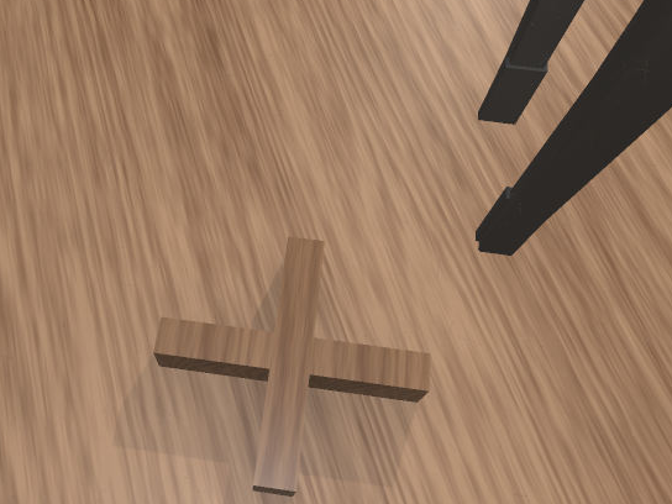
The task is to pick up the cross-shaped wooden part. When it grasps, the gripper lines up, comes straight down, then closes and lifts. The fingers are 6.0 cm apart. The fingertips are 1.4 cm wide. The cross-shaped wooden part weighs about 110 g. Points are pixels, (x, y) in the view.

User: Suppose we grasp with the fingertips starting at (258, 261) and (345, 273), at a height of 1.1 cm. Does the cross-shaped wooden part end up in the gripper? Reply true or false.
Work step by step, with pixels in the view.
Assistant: Way in: clear.
The fingers overlap it by 1.4 cm from their tips.
Width at the pads: 2.4 cm
Once gripped, the pads press on it head-on.
Weight: about 110 g
Center of mass: (290, 360), 6.9 cm horizontally from the middle of where it's gripped
The pads can hold that.
Answer: true
